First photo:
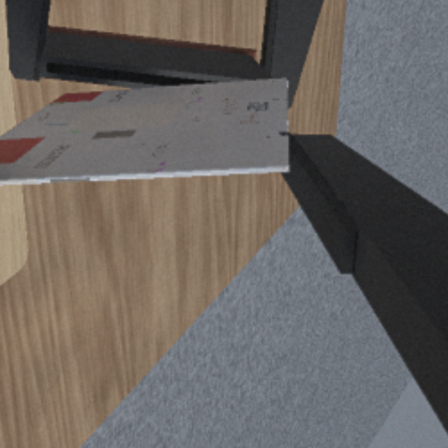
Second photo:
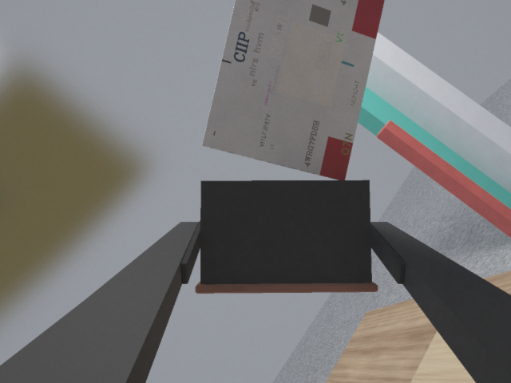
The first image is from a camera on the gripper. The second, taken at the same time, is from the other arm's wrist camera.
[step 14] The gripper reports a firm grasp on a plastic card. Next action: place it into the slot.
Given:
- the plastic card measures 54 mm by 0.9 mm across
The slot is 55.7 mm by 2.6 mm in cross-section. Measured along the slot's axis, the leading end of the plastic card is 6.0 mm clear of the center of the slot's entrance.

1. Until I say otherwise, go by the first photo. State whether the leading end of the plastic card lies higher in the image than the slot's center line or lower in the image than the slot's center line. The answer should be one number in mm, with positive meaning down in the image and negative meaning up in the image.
0.5
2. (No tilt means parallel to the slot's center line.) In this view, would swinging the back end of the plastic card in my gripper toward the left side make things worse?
Yes
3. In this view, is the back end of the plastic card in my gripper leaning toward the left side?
Yes
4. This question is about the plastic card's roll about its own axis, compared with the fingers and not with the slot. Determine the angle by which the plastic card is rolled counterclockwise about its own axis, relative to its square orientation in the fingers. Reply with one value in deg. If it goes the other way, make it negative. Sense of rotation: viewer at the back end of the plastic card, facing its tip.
7.5
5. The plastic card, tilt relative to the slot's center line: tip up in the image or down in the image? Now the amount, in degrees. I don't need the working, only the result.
4.0 degrees down
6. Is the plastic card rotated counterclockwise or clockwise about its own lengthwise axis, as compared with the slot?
Counterclockwise
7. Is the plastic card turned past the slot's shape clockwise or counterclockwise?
counterclockwise
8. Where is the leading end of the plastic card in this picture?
(172, 87)
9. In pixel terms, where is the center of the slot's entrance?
(158, 80)
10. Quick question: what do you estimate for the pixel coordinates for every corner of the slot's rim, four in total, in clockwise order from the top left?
(47, 62), (270, 87), (269, 98), (46, 72)
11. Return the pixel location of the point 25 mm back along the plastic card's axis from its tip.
(158, 105)
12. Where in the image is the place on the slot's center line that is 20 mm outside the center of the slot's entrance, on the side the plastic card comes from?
(165, 99)
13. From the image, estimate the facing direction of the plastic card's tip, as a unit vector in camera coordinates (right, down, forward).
[0.21, -0.12, 0.97]
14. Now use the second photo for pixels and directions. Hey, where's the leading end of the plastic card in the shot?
(276, 164)
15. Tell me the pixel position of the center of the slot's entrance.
(284, 181)
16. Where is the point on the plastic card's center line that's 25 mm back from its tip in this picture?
(291, 96)
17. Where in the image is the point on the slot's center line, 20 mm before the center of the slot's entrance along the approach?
(284, 125)
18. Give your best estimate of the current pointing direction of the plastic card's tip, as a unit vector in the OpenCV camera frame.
[-0.22, 0.98, -0.02]
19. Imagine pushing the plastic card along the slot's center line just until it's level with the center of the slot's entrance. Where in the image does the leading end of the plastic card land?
(276, 181)
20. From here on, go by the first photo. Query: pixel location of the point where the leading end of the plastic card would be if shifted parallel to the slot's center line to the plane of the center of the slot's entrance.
(170, 82)
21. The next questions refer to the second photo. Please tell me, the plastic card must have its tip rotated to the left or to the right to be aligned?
To the right.
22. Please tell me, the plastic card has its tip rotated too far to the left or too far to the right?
Too far to the left.
